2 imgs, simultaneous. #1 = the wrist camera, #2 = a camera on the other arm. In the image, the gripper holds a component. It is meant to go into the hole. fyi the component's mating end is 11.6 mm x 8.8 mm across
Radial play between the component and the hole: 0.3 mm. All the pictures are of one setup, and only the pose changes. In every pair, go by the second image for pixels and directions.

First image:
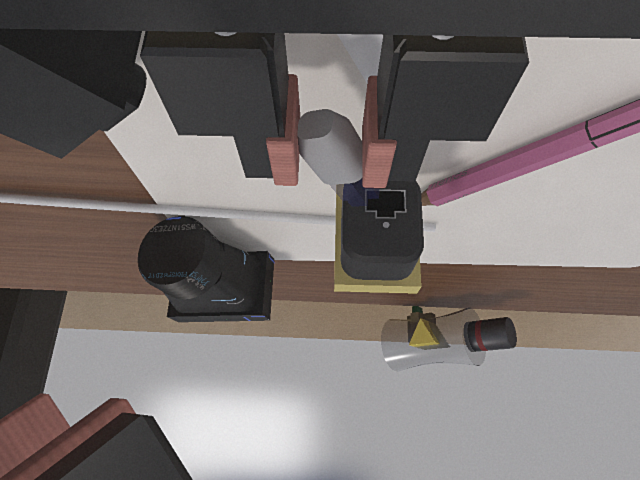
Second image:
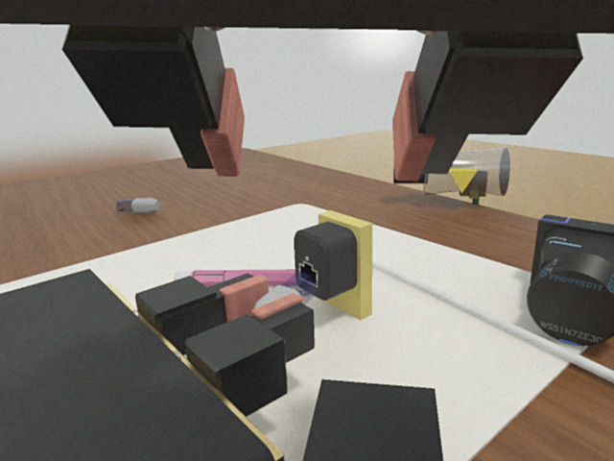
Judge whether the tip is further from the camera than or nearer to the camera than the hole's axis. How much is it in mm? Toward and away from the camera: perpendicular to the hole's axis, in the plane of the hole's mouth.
Nearer, 8 mm

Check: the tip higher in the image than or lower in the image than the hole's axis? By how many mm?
Lower, 3 mm

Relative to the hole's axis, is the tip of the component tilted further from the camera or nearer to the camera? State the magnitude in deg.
Further, 19°

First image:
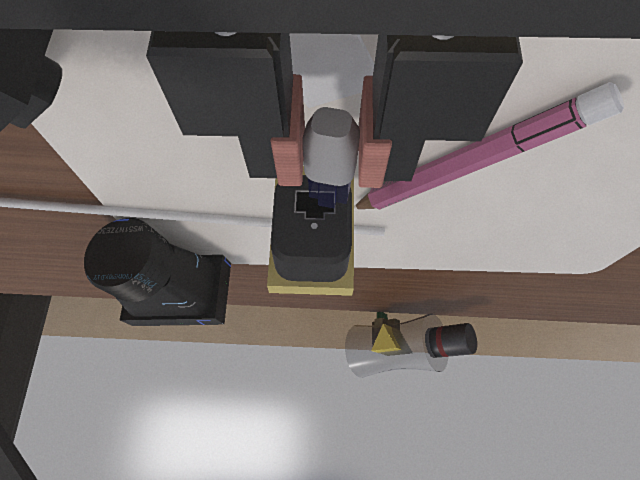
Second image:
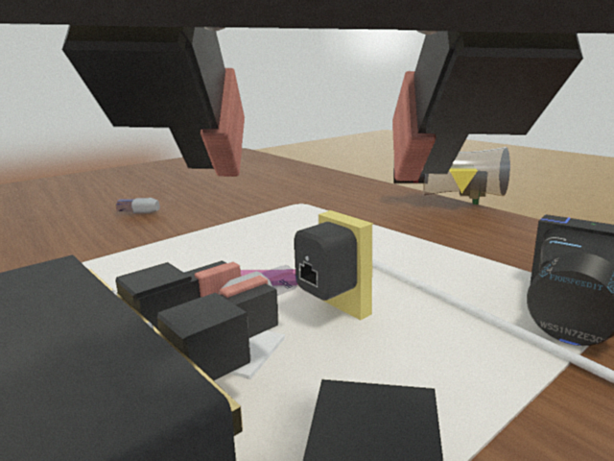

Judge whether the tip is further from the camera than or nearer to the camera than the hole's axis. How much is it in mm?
Further, 4 mm

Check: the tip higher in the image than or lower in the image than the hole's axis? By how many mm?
Higher, 3 mm

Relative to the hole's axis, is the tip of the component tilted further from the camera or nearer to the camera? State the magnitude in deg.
Further, 2°

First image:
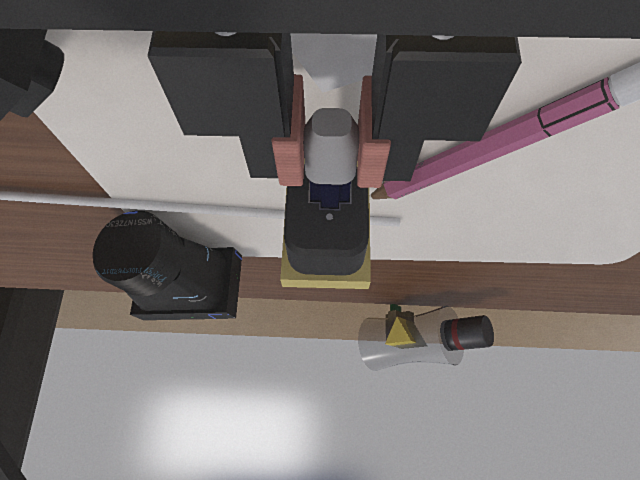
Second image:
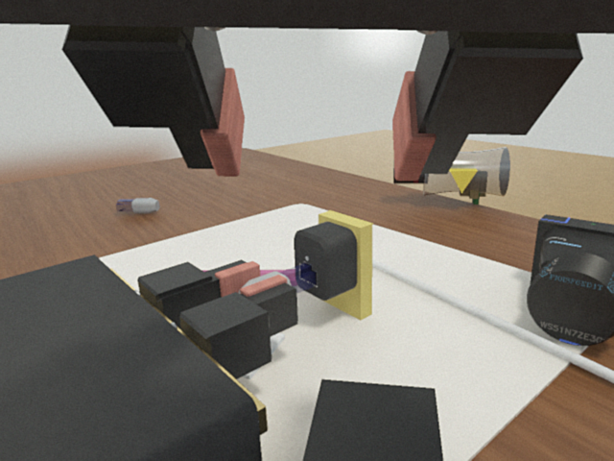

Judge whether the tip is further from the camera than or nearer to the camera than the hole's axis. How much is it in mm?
0 mm

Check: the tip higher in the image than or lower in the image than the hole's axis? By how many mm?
0 mm

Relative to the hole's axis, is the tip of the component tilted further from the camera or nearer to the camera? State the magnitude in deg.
0°

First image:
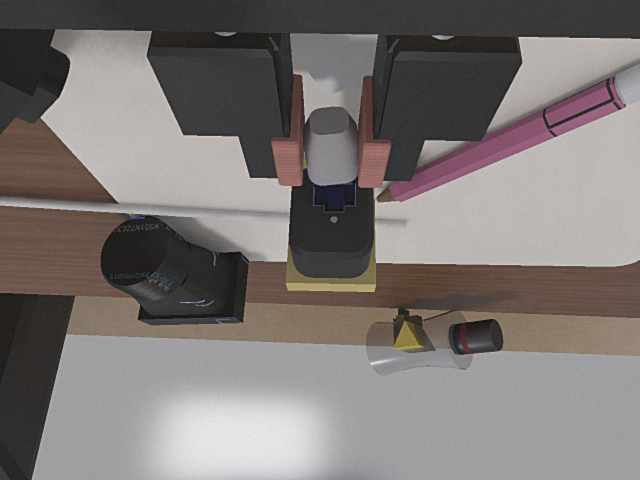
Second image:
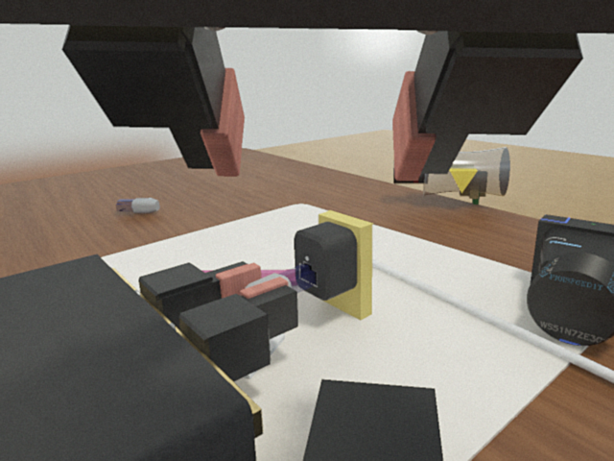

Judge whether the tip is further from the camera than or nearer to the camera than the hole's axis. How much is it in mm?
0 mm

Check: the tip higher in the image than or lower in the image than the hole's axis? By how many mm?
0 mm

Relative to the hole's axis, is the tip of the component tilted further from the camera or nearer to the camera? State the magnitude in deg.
Further, 1°
